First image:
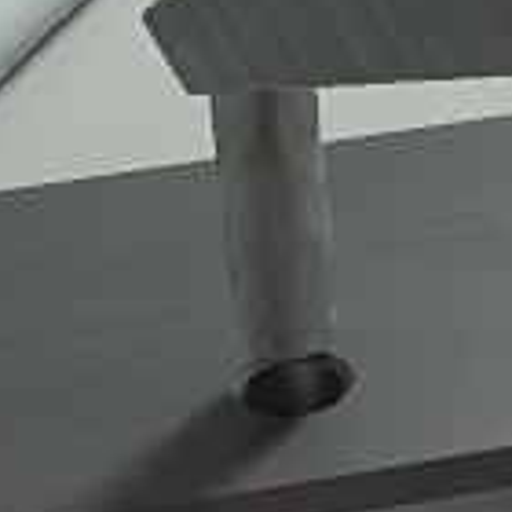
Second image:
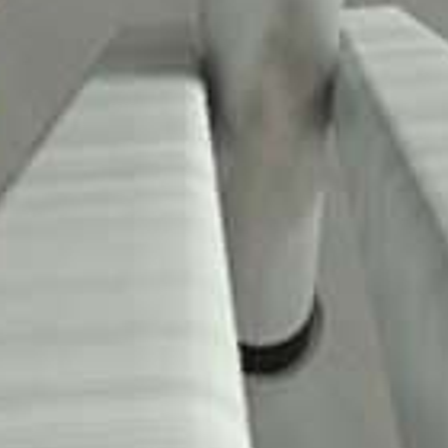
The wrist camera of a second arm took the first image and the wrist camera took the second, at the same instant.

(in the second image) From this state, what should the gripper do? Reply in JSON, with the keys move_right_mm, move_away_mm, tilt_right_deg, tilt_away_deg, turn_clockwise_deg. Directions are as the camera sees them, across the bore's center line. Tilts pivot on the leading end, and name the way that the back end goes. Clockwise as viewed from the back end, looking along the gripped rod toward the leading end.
{"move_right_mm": 0.1, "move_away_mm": 0.0, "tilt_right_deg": 0, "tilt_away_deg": 0, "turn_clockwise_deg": 0}
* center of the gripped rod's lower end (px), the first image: x=286, y=332
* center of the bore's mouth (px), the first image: x=292, y=381
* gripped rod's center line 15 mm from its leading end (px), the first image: x=266, y=129
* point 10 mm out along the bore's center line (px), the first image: x=279, y=253
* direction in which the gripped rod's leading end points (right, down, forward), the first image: [0.04, 0.81, 0.58]
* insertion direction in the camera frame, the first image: [0.04, 0.81, 0.59]
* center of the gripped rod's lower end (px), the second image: x=258, y=291
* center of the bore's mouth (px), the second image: x=259, y=317
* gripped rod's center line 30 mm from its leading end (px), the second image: x=268, y=30
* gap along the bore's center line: 4.0 mm
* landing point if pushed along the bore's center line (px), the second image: x=257, y=317
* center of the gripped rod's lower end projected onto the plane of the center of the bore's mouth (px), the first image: x=291, y=382
